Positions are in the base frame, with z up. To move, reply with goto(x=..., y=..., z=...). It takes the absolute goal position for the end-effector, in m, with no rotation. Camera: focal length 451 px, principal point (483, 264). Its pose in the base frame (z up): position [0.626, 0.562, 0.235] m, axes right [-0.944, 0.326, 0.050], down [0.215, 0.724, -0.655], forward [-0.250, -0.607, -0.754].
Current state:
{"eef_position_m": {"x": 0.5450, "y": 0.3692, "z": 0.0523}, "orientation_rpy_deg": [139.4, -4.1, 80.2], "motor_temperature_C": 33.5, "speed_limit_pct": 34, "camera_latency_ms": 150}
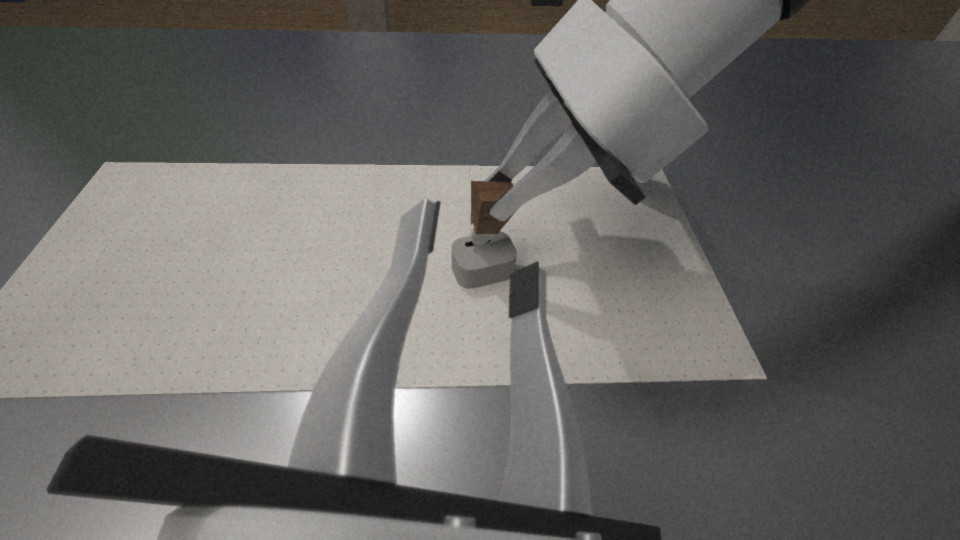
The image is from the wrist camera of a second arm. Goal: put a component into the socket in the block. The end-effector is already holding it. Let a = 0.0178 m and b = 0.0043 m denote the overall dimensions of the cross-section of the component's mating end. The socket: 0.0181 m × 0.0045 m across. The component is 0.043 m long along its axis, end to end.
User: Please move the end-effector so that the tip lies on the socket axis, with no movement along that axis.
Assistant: goto(x=0.5446, y=0.3667, z=0.0523)
